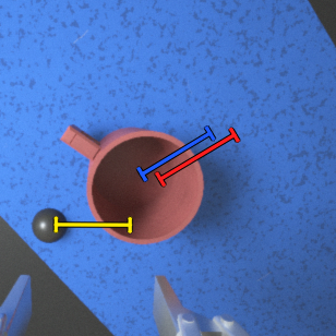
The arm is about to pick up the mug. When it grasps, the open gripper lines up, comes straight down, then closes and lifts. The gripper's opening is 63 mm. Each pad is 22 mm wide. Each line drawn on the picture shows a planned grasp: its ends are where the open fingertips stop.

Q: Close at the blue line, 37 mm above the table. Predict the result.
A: It's held firmly, and lifts cleanly.
